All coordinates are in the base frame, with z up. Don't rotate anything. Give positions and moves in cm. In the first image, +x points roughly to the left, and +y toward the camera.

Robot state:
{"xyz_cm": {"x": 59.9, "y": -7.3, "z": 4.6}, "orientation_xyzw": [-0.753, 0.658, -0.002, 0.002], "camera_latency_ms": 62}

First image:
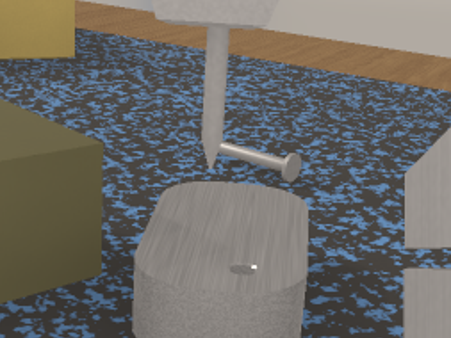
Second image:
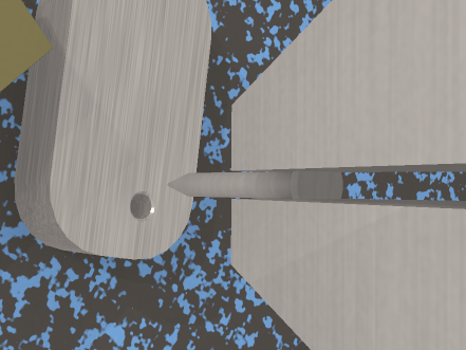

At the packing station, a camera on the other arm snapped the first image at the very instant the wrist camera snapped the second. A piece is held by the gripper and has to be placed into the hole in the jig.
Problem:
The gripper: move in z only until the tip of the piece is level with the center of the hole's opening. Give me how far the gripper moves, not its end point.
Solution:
{"x": 0.0, "y": 0.0, "z": -1.4}

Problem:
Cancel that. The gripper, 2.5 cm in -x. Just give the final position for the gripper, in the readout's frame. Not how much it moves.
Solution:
{"x": 57.4, "y": -7.3, "z": 4.6}
